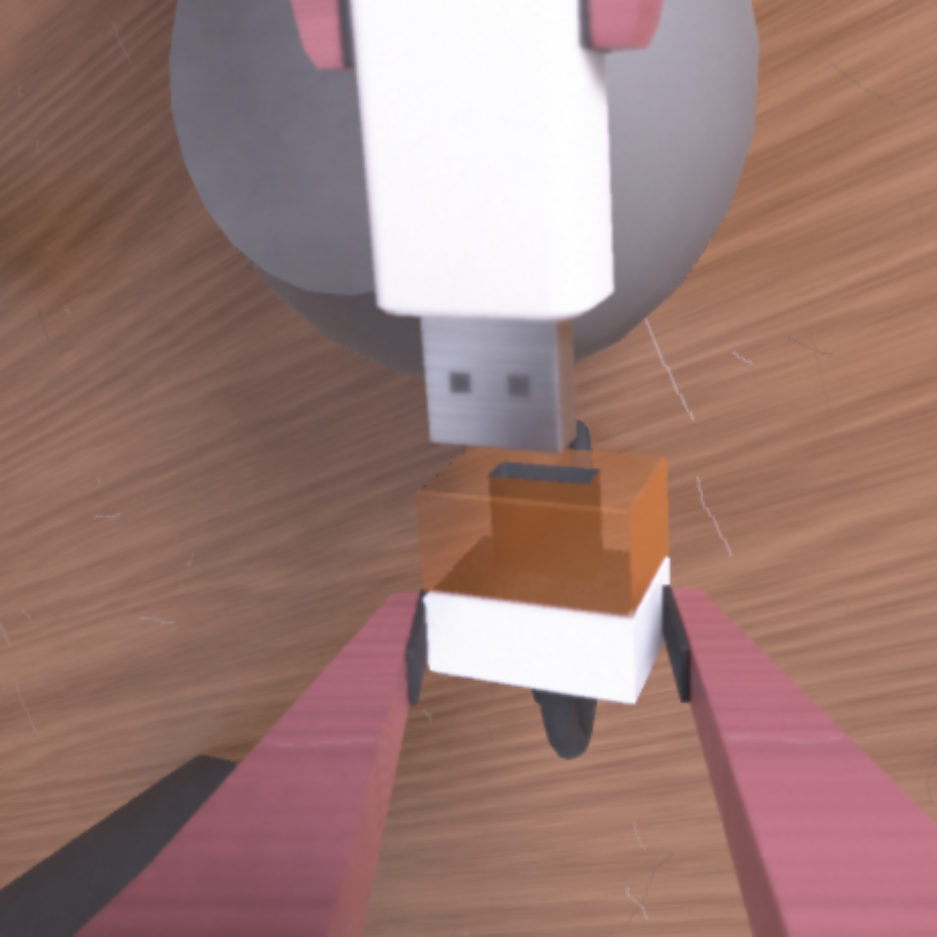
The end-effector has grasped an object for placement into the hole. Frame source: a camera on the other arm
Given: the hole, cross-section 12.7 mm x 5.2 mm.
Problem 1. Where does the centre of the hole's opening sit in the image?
(543, 472)

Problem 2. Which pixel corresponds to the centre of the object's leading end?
(503, 440)

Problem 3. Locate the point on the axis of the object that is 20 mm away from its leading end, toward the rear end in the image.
(489, 208)

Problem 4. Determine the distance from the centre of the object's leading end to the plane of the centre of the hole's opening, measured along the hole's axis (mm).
15.8

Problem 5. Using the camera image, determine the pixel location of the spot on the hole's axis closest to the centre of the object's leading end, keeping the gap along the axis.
(537, 344)

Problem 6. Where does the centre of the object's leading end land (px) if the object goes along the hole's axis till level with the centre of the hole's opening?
(513, 608)

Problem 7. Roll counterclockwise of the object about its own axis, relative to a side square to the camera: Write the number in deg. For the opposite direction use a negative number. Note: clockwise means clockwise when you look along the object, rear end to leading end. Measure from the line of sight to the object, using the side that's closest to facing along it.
-22.8

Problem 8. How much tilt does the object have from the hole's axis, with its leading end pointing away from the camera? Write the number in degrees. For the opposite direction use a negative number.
0.0

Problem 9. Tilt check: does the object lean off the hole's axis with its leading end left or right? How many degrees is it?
0.0°

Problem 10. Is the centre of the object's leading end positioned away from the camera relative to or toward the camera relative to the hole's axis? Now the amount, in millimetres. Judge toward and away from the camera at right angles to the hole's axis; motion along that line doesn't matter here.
34.1 mm toward

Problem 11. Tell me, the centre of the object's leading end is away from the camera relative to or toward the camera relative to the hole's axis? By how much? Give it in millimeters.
34.1 mm toward
